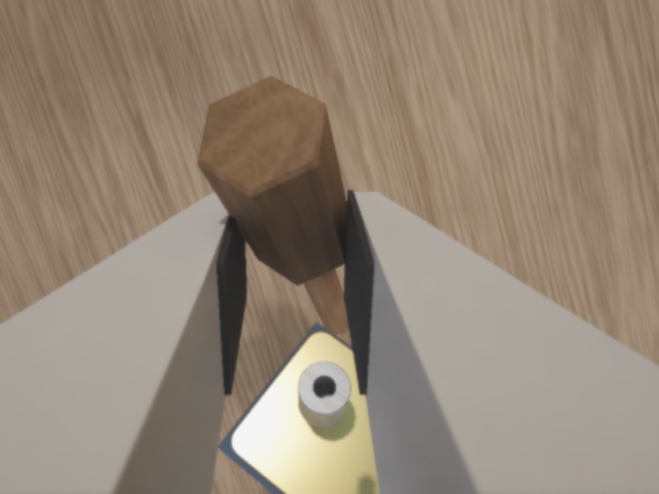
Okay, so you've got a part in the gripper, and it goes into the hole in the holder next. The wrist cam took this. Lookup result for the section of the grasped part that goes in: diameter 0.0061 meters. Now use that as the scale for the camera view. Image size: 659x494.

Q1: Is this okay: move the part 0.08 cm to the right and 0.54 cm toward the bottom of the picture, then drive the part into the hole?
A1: Not yet. That move goes the wrong way. Tilt the part's tail end 10 degrees to the right and 3 degrees toward the top of the picture, pivoting on its leading end. Shift the part 0.08 cm to the right and 0.54 cm toward the top of the picture. Then guide it straight in.
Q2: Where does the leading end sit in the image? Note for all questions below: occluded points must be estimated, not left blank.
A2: [337, 321]
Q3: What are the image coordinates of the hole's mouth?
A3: [324, 387]
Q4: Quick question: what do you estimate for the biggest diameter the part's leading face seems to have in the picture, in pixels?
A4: 22 px
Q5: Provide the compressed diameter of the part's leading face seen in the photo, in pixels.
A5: 21 px
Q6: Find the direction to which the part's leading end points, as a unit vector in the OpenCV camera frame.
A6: [0.18, 0.36, 0.92]
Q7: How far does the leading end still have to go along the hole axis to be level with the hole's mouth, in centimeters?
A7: Unclear from nearly end-on: roughly 6.20 to 8.40 cm. A look from the side would help.
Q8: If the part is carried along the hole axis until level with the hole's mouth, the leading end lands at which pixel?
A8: [322, 403]
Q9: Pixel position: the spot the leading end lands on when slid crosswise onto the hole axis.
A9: [340, 298]
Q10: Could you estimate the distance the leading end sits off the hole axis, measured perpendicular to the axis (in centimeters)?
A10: 0.55 cm
